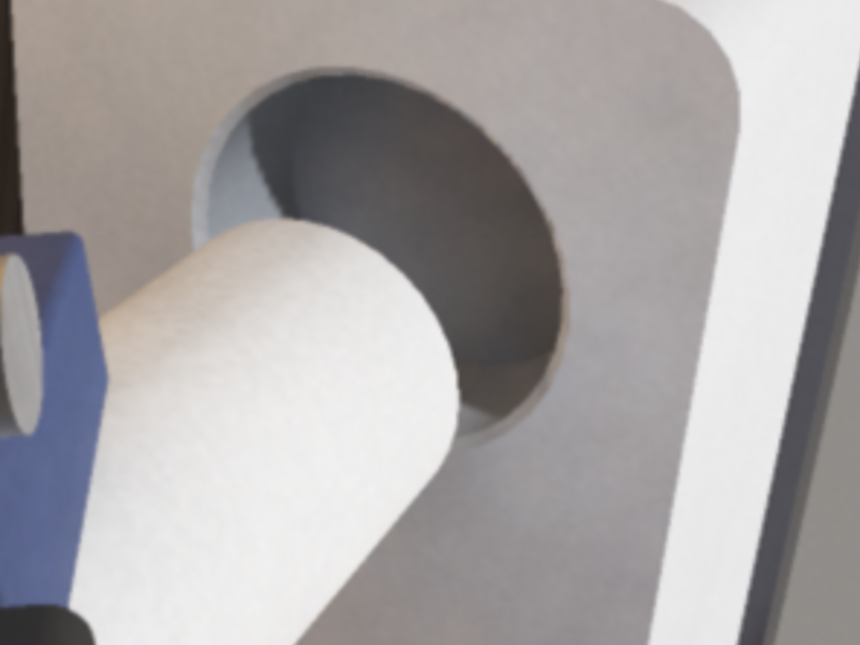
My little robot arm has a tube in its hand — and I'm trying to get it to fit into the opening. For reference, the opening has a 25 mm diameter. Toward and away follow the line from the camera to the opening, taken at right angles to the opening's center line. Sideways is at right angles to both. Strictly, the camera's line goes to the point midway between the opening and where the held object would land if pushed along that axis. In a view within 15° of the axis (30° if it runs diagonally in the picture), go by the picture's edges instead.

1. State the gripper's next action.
Tilt the tube's tail end 4.4° further from the camera, pivoting on its tip. Shift the tube 2 mm toward the top of the picture and 5 mm nearer to the camera. Then push it straight in.
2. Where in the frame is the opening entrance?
[371, 270]
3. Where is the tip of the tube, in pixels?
[307, 371]
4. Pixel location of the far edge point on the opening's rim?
[262, 369]
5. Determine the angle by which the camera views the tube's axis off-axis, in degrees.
37.8
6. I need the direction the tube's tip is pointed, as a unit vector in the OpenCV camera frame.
[0.39, -0.38, 0.84]
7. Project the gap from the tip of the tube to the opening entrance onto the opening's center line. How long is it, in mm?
5 mm
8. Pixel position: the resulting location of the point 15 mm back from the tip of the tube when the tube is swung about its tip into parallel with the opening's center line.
[170, 497]
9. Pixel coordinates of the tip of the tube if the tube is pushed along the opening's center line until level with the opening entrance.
[346, 335]
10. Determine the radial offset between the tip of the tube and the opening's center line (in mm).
5
